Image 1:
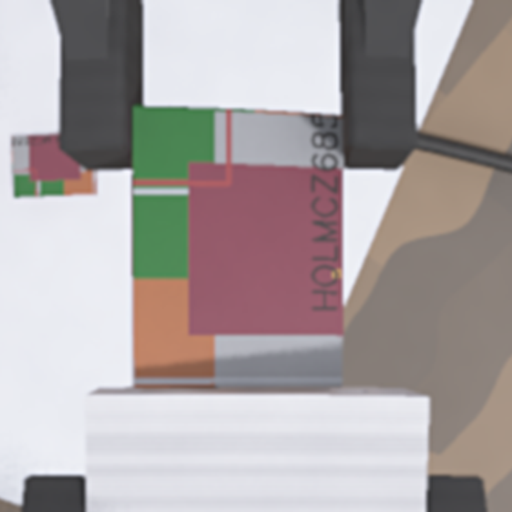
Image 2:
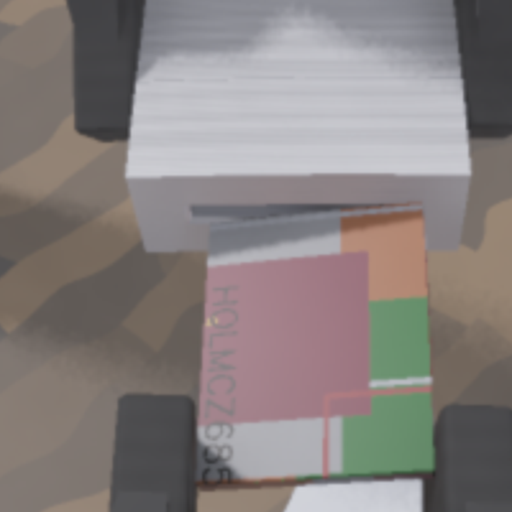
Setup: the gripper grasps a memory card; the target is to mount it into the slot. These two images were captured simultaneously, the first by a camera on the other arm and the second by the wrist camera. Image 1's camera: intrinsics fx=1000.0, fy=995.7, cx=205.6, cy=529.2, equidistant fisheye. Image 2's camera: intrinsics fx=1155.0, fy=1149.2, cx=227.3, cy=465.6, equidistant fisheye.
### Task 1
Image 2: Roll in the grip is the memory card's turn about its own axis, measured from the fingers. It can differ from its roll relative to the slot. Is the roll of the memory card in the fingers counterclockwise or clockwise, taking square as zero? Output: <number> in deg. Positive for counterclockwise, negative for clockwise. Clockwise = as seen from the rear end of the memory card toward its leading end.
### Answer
+14
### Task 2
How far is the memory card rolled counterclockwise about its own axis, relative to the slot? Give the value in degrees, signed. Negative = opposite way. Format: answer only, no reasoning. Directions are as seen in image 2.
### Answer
+10
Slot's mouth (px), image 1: (254, 390)
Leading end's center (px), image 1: (238, 387)
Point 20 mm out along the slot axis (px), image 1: (255, 215)
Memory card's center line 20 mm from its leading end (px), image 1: (238, 212)
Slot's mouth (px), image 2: (299, 213)
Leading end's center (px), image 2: (316, 216)
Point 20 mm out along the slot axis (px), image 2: (297, 371)
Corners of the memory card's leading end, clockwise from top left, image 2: (210, 222), (422, 200), (424, 211), (214, 232)
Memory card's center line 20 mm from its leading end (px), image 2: (315, 374)
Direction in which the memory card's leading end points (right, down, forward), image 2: [0.04, -0.92, 0.38]
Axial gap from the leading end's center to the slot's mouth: 0.4 mm
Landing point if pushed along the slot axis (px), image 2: (316, 213)
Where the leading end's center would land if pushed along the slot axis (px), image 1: (238, 390)
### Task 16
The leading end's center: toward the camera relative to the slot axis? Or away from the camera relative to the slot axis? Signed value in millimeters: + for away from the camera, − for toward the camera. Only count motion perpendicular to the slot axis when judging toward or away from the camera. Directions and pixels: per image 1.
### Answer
-0.1
